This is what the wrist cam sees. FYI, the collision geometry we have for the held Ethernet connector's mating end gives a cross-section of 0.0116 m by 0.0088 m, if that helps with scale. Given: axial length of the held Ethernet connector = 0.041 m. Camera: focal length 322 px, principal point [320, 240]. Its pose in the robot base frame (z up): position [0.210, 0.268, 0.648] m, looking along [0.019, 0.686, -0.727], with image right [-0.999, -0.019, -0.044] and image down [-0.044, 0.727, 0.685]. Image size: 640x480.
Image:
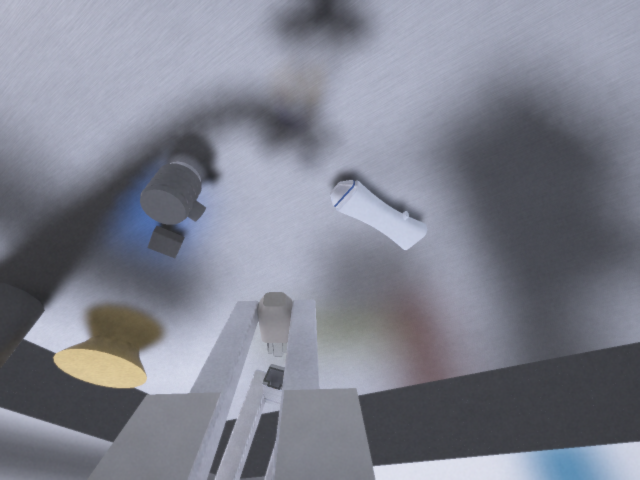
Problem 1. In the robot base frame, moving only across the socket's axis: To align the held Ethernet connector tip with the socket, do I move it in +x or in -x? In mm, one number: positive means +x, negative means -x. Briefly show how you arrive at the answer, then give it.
Move right ≈ -2.8 mm, along [-0.97, 0.01, -0.25]
Move away from the camera ≈ -3.6 mm, along [0.25, 0.08, -0.97]
x: -2.8 × -0.97 + -3.6 × 0.25 = 1.8 mm
=> 1.8
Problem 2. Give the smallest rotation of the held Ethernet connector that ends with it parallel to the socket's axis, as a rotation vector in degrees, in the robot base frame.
[0, 0, 1]
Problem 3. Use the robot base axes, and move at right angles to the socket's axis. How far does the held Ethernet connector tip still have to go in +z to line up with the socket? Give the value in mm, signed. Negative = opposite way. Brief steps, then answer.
Move right ≈ -2.8 mm, along [-0.97, 0.01, -0.25]
Move away from the camera ≈ -3.6 mm, along [0.25, 0.08, -0.97]
z: -2.8 × -0.25 + -3.6 × -0.97 = 4.2 mm
=> 4.2
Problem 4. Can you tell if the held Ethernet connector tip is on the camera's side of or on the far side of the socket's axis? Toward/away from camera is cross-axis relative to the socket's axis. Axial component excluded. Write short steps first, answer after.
Tip at [279, 348], socket at [277, 376]
Gap along the axis ≈ 23.8 mm
Pushed straight in, it lands at [281, 370]
Its miss has a component of 5.7 px away from the camera
Scale that way ≈ 1.57 px/mm
Offset = 5.7 / 1.57 = 3.6 mm
=> Far side
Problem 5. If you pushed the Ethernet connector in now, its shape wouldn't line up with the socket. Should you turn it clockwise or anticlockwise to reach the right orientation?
Turn it clockwise.
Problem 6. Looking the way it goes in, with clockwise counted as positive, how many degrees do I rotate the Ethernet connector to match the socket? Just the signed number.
+18
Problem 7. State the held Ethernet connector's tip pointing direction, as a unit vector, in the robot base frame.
[0.00, 1.00, 0.08]
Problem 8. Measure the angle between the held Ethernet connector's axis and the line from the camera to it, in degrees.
33
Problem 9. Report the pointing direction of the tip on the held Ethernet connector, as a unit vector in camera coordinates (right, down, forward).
[-0.03, 0.78, 0.63]
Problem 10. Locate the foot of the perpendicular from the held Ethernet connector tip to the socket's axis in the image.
[274, 354]
